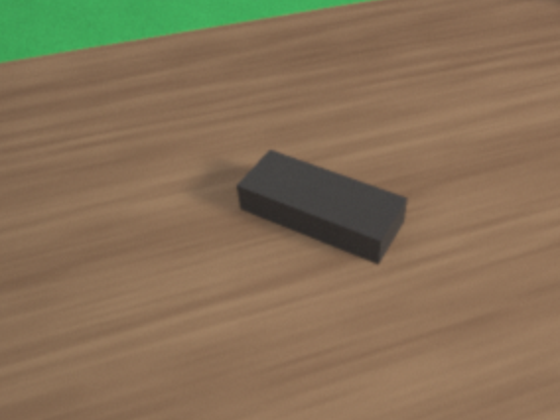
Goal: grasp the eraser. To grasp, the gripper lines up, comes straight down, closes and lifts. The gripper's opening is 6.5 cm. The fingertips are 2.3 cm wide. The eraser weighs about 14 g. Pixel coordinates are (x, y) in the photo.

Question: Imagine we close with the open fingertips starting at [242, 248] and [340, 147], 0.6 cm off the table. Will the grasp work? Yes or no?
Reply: Yes
